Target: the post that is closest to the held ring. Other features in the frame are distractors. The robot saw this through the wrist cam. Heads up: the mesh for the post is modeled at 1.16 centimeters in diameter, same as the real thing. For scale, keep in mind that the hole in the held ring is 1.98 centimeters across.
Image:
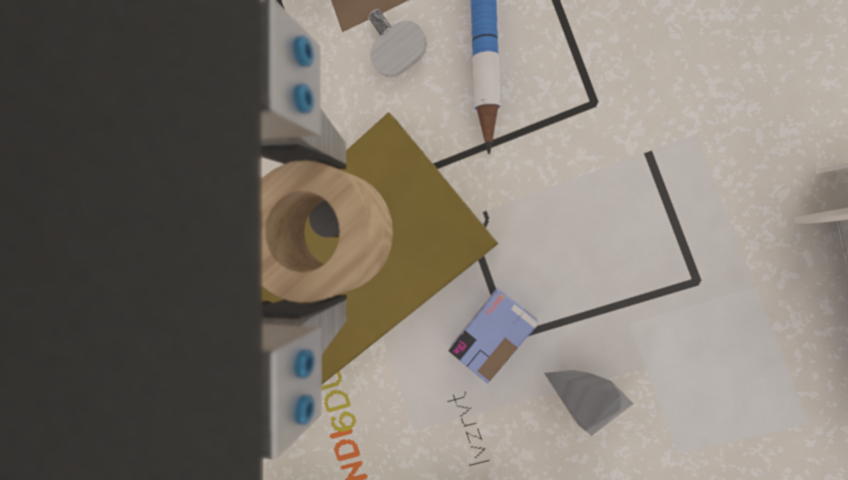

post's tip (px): (327, 217)
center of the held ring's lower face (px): (335, 232)
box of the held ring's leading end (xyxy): [282, 173, 392, 291]
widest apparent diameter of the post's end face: 40 px
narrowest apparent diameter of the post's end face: 37 px
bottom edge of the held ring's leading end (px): (333, 291)
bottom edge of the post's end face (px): (326, 237)
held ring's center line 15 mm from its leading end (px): (311, 231)
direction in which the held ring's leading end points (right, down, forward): [0.21, -0.01, 0.98]
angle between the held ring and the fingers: 1°
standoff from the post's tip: 0.5 mm
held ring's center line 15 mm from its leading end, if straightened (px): (312, 232)
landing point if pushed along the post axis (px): (336, 232)
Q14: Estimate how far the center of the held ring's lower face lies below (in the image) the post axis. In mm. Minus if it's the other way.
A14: +4.1
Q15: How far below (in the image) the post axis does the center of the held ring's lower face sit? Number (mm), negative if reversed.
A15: +4.1
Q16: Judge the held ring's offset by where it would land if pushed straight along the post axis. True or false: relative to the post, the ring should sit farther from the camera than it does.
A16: True
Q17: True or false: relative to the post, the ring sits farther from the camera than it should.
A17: False
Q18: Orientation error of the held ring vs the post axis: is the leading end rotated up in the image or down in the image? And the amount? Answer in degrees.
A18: 0°
